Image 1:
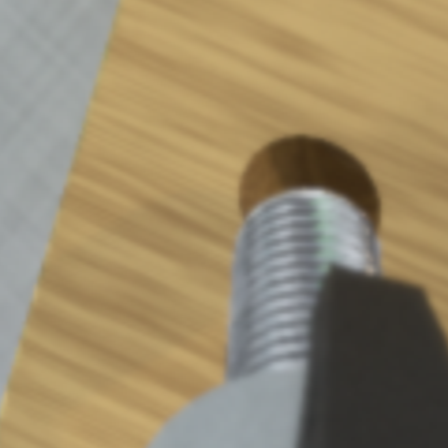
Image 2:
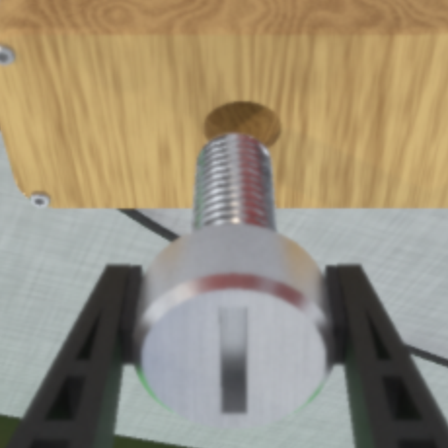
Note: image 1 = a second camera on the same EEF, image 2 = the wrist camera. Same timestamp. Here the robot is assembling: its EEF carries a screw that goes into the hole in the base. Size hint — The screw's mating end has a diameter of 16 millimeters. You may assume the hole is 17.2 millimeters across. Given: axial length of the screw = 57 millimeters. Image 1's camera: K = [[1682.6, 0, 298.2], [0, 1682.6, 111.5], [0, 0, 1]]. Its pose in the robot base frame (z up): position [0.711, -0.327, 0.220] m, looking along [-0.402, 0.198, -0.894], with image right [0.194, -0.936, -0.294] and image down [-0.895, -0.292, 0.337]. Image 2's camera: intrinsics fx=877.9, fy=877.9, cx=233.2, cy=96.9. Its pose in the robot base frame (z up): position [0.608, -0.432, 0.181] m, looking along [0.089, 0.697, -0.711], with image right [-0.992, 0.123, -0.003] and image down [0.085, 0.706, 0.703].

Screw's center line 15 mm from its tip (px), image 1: (307, 328)
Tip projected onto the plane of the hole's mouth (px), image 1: (339, 203)
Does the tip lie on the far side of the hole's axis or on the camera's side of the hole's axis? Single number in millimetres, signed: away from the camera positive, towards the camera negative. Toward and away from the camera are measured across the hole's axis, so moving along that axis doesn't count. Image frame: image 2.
-3.2
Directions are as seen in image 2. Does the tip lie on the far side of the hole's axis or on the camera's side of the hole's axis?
Camera's side
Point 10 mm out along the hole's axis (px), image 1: (282, 240)
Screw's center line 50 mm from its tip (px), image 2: (233, 330)
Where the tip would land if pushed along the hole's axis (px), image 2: (233, 118)
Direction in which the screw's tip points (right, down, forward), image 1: [0.00, -0.45, 0.89]
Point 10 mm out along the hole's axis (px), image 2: (242, 163)
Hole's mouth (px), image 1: (309, 204)
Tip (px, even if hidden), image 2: (233, 164)
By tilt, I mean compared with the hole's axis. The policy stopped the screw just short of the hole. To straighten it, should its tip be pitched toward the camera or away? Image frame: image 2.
Its tip should be pitched toward the camera.
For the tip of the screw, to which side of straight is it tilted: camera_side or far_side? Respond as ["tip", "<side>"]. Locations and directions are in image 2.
["tip", "far_side"]
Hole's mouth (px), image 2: (242, 128)
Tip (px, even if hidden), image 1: (306, 249)
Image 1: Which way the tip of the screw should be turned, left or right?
It should be turned to the right.
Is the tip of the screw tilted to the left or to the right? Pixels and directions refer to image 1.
The tip is tilted to the left.
